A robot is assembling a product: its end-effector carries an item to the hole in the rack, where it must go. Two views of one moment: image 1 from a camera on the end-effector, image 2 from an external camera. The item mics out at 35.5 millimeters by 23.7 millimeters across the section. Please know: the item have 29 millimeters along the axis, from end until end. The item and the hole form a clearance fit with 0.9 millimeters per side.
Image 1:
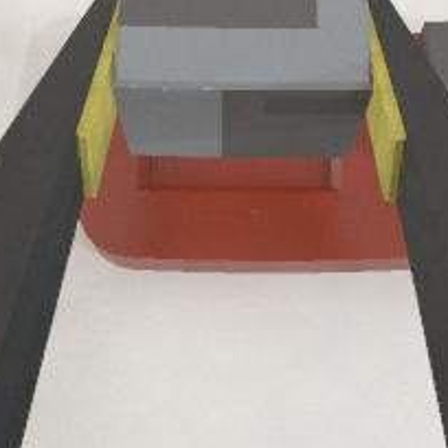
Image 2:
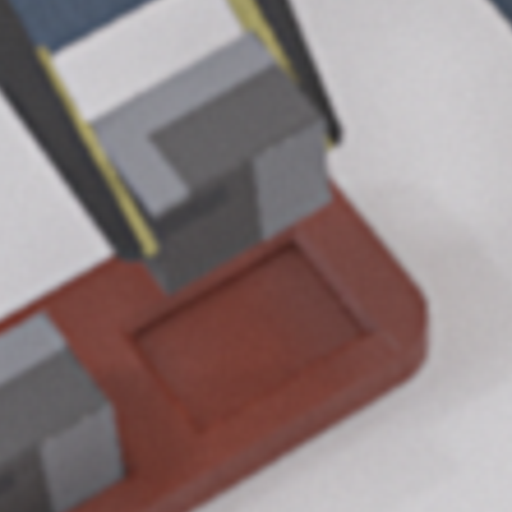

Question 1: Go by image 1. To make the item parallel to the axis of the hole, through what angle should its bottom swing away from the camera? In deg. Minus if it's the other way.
0
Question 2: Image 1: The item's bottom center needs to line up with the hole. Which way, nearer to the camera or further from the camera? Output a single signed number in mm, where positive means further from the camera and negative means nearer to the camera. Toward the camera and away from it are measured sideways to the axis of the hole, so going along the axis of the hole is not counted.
7
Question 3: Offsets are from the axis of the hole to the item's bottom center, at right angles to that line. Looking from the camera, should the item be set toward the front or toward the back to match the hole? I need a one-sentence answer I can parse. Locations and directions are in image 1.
It should be set toward the back.
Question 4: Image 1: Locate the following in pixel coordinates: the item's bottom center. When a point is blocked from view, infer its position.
(240, 94)
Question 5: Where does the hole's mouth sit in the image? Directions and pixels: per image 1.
(240, 125)
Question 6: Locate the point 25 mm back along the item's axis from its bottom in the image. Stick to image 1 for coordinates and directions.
(243, 24)
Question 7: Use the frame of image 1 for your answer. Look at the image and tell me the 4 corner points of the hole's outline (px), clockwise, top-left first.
(154, 69), (327, 70), (331, 183), (146, 181)
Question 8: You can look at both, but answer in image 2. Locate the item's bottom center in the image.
(215, 205)
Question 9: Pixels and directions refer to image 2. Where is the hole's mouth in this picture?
(247, 327)
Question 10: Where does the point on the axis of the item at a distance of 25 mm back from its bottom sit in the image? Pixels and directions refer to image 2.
(205, 130)
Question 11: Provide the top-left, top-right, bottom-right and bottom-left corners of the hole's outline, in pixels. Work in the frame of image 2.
(129, 328), (292, 233), (366, 326), (201, 424)
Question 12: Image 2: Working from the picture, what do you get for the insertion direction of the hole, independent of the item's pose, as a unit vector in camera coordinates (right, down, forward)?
[0.00, 0.57, 0.82]
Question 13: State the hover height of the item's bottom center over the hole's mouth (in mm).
33 mm
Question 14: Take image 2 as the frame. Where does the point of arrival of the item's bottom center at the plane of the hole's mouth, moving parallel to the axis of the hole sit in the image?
(227, 299)
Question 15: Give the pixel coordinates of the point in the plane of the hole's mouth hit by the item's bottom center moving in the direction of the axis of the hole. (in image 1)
(239, 158)
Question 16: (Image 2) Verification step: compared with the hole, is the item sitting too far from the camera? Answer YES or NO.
YES
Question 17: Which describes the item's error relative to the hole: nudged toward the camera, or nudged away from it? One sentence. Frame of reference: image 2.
It's nudged away from the camera.
